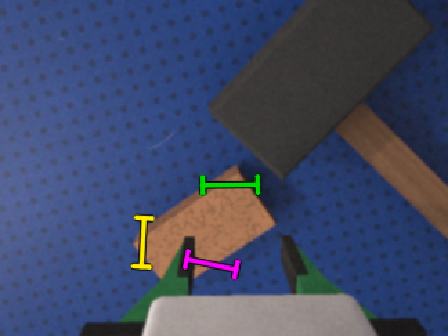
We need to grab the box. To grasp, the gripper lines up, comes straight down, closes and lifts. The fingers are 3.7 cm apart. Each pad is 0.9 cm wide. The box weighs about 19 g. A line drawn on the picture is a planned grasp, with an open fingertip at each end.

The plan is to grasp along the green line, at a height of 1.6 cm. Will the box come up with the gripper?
No.
